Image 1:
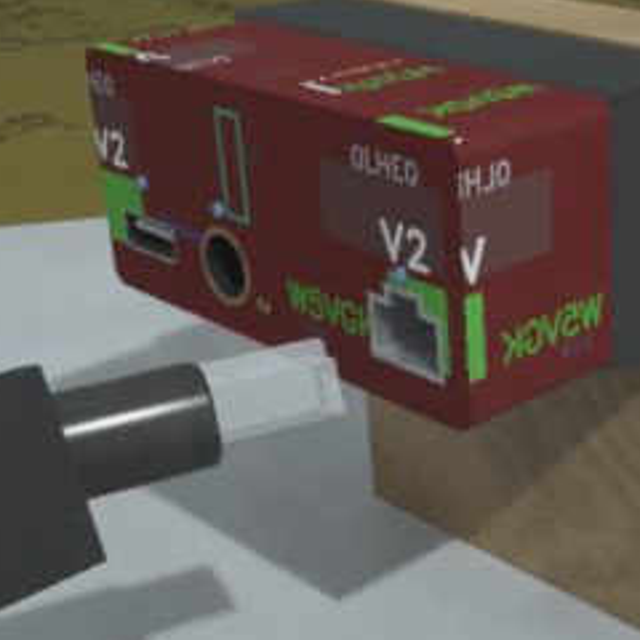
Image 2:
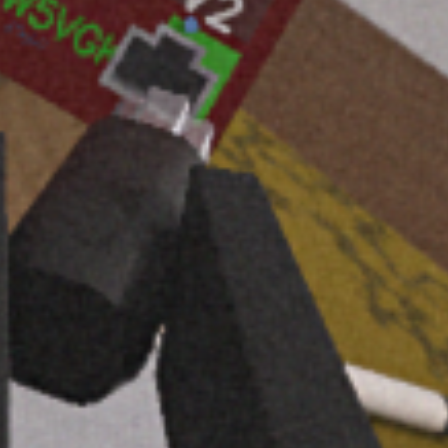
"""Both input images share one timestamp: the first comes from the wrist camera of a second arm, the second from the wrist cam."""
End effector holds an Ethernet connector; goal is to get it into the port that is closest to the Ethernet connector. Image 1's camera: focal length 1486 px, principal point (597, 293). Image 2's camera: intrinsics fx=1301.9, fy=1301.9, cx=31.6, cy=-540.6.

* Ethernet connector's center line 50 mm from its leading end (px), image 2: (67, 312)
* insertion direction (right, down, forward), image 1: [0.67, -0.28, 0.68]
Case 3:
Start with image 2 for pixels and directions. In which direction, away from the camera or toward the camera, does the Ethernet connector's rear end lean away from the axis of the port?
toward
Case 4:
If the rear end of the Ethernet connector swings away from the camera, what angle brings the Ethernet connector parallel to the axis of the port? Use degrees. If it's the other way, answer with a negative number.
13
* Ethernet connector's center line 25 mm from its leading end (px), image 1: (116, 434)
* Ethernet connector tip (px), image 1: (327, 383)
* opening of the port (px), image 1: (405, 337)
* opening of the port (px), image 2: (159, 78)
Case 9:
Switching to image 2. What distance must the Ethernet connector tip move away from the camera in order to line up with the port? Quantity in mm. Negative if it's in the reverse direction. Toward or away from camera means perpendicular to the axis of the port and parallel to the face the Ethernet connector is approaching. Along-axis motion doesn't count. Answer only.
-1
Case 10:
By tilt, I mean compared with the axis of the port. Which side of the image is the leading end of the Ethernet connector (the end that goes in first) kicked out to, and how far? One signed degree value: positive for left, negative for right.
-14°
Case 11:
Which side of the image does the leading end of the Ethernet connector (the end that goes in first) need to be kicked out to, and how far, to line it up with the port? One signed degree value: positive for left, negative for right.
14°
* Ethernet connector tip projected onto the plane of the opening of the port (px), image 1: (406, 351)
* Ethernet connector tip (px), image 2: (163, 136)
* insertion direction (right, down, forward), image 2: [-0.03, 0.02, 1.00]
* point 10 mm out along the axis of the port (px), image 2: (168, 114)
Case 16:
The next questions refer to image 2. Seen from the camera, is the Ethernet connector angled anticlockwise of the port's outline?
Yes
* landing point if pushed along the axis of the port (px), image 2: (151, 90)
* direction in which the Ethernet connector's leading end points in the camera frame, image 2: [0.27, 0.17, 0.95]
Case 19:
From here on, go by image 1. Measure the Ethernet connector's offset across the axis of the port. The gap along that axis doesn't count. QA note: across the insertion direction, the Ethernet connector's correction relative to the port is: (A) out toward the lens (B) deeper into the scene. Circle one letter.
A
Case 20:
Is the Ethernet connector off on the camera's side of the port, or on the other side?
the other side
